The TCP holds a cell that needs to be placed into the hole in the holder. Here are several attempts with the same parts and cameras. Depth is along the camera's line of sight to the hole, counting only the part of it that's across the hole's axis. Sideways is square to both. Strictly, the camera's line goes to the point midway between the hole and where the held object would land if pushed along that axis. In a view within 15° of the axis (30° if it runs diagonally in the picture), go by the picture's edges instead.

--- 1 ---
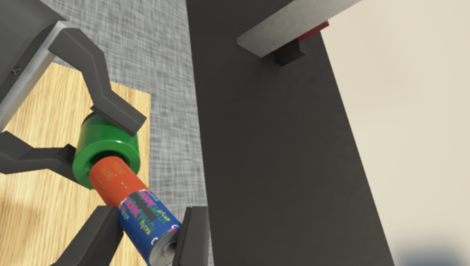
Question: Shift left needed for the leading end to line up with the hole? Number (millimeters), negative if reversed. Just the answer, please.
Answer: 0

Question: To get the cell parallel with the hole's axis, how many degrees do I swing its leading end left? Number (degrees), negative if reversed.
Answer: -22

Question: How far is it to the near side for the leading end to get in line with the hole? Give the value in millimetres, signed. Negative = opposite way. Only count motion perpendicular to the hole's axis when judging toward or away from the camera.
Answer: 0

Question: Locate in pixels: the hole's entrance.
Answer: [108, 166]

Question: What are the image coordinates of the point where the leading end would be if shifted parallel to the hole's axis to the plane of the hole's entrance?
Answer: [107, 166]

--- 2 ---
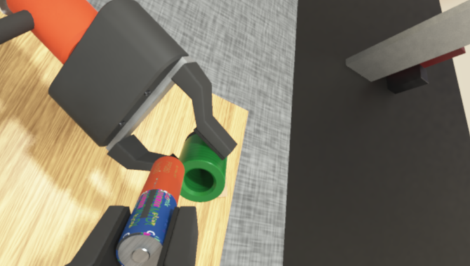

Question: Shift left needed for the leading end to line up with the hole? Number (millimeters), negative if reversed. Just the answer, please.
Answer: -22

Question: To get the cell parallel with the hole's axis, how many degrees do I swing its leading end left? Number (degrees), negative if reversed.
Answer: -3

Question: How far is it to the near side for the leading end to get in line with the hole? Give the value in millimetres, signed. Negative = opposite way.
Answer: -12

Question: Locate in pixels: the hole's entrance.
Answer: [198, 182]

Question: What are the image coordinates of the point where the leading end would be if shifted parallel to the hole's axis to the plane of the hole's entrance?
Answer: [171, 161]

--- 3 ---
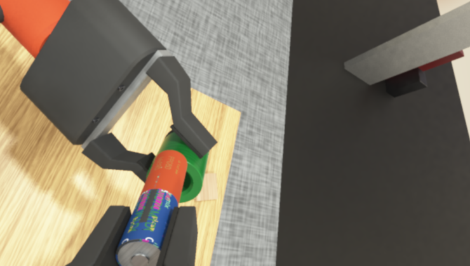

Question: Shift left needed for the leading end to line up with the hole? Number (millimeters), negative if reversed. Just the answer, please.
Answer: -6

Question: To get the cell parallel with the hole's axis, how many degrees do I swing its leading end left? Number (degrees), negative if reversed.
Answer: -2

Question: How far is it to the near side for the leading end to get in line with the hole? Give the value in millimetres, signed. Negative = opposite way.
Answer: -15

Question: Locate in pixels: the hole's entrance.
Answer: [174, 181]

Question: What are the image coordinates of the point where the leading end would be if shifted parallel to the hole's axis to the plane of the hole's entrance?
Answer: [171, 162]

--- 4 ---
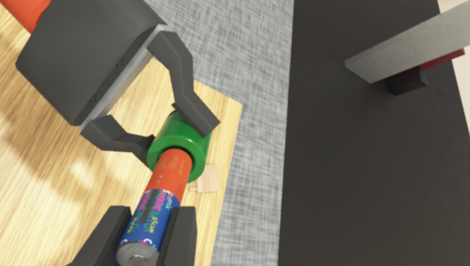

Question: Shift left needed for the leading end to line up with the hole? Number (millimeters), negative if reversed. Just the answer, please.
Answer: 0

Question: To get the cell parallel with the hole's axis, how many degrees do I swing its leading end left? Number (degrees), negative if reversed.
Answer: 0

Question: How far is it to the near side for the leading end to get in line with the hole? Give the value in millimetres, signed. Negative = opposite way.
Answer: 0

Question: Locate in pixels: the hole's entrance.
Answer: [176, 161]

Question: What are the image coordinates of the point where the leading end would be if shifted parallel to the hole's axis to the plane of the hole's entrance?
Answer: [176, 161]

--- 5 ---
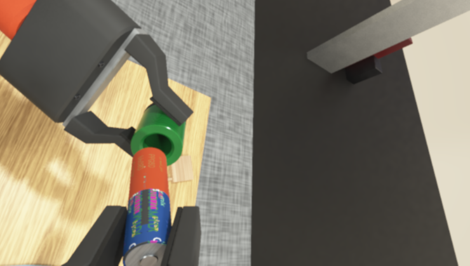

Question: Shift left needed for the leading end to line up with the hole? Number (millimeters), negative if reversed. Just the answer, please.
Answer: -2

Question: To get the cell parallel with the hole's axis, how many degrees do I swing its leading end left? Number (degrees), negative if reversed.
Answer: -10

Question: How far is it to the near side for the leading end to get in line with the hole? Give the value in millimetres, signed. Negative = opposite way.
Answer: -9

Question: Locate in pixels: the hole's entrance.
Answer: [156, 147]

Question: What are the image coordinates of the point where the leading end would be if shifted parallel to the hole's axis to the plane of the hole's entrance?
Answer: [156, 136]

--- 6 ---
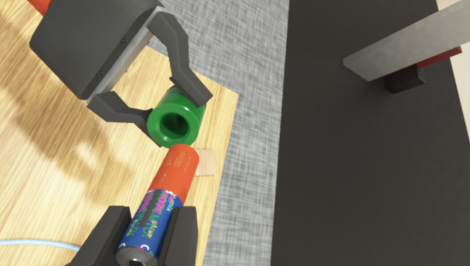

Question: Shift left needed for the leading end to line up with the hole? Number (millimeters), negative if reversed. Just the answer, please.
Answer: 14

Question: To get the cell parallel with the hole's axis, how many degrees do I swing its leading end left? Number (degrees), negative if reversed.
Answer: 3

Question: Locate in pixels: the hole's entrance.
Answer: [173, 127]

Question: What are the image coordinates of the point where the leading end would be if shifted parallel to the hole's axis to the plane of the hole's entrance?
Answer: [191, 133]

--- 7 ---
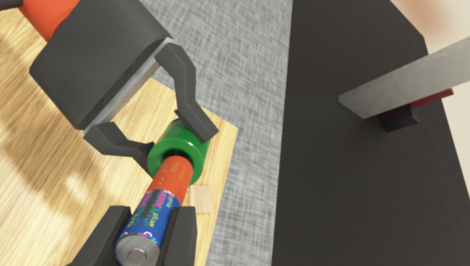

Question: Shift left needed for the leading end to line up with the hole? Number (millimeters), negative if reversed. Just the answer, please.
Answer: 3

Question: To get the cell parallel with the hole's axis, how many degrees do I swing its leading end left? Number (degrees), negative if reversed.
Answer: 1

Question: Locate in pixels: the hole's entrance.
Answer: [175, 164]

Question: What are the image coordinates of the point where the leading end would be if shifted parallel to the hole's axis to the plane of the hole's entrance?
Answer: [179, 165]
